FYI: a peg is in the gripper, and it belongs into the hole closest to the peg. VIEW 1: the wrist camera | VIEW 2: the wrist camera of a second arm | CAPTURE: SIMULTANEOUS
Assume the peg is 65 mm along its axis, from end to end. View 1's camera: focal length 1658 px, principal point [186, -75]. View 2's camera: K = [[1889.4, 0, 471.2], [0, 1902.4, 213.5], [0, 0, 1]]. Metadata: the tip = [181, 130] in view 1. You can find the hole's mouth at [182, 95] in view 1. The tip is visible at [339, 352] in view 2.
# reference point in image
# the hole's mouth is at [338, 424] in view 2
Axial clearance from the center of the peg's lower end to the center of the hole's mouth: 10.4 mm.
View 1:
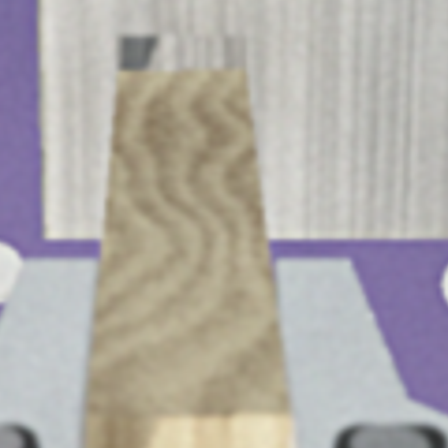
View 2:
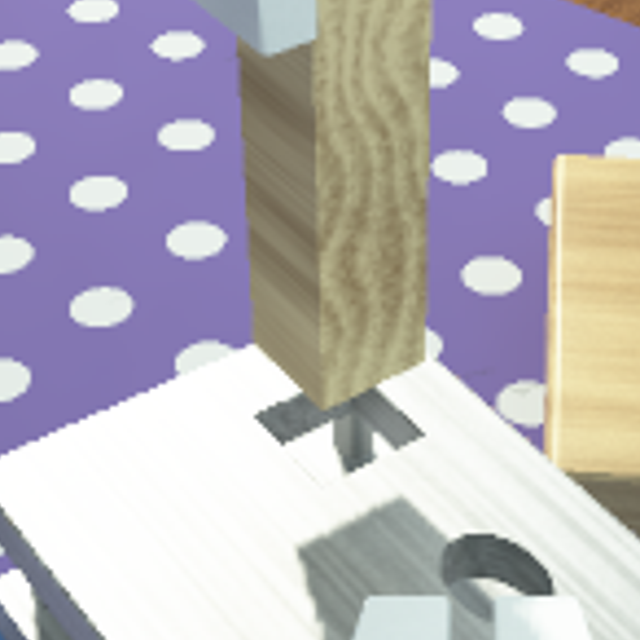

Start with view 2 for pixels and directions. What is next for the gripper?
It's lined up and straight, so guide it straight in.
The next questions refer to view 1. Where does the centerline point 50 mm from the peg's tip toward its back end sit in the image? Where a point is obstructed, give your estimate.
[186, 384]
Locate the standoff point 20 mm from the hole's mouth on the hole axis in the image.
[182, 168]
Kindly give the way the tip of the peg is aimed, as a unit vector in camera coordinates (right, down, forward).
[-0.01, -0.26, 0.97]
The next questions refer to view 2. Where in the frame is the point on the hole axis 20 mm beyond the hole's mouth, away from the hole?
[337, 282]
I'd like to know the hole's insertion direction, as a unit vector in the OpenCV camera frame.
[-0.03, 0.81, 0.59]
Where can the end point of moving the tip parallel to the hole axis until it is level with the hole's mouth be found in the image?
[339, 425]
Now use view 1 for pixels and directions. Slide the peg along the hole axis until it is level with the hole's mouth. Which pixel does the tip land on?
[182, 94]
